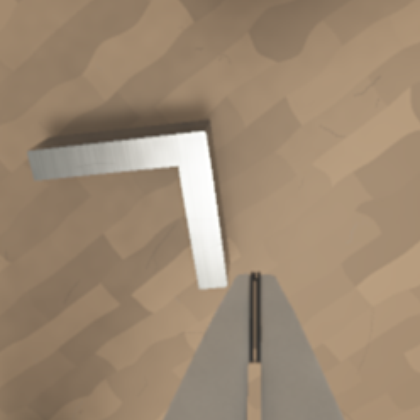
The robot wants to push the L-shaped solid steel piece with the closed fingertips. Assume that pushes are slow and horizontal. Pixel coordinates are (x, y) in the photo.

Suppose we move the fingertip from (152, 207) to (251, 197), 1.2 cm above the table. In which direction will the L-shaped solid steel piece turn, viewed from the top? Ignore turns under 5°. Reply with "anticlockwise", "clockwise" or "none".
anticlockwise
